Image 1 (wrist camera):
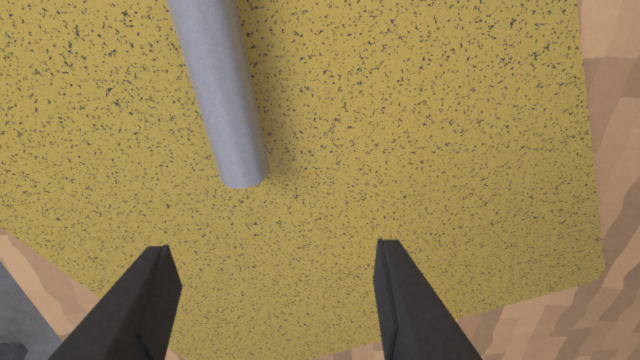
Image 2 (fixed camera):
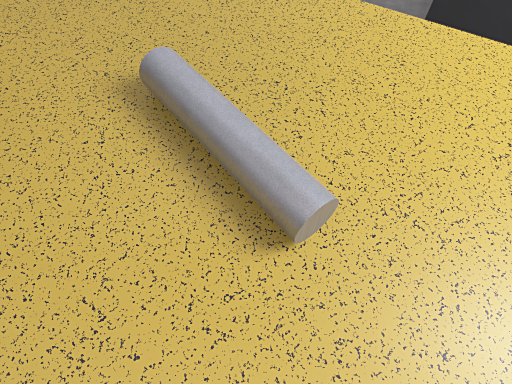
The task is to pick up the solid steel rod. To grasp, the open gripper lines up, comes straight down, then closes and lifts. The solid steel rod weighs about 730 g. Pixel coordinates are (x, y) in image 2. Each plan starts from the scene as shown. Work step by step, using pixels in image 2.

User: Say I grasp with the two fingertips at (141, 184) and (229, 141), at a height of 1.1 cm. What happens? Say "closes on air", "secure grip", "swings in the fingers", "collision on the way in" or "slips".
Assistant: Way in: a finger hits the solid steel rod at (226, 115).
Answer: collision on the way in

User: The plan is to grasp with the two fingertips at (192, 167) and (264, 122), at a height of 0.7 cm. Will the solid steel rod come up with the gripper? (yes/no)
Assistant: Way in: clear.
The fingers overlap it by 2.2 cm from their tips.
Width at the pads: 2.9 cm
Once gripped, the pads press on it head-on.
Weight: about 730 g
Center of mass: (226, 133), 0.2 cm horizontally from the middle of where it's gripped
The pads can hold that.
Answer: yes

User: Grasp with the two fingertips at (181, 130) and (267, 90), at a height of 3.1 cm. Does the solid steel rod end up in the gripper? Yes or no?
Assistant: Way in: clear.
Between the pads: nothing. They close 0.3 cm short of it.
Answer: No

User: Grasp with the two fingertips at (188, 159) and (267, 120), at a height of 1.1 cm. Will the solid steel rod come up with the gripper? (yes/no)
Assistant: Way in: clear.
The fingers overlap it by 1.8 cm from their tips.
Width at the pads: 2.9 cm
Once gripped, the pads press on it head-on.
Weight: about 730 g
Center of mass: (226, 133), 0.2 cm horizontally from the middle of where it's gripped
The pads can hold that.
Answer: yes

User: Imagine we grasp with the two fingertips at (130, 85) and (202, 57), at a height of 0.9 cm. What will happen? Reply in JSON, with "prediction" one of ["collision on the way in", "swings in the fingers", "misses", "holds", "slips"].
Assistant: Way in: clear.
The fingers overlap it by 1.9 cm from their tips.
Width at the pads: 2.9 cm
Once gripped, the pads press on it head-on.
Weight: about 730 g
Center of mass: (226, 133), 7.0 cm horizontally from the middle of where it's gripped
That's more twist than the pads can resist.
Answer: {"prediction": "swings in the fingers"}

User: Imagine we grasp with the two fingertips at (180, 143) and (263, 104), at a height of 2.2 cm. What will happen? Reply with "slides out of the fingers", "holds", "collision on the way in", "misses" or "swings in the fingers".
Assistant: Way in: clear.
The fingers overlap it by 0.7 cm from their tips.
They meet a corner or a slope.
That's too steep for friction to hold.
Answer: slides out of the fingers
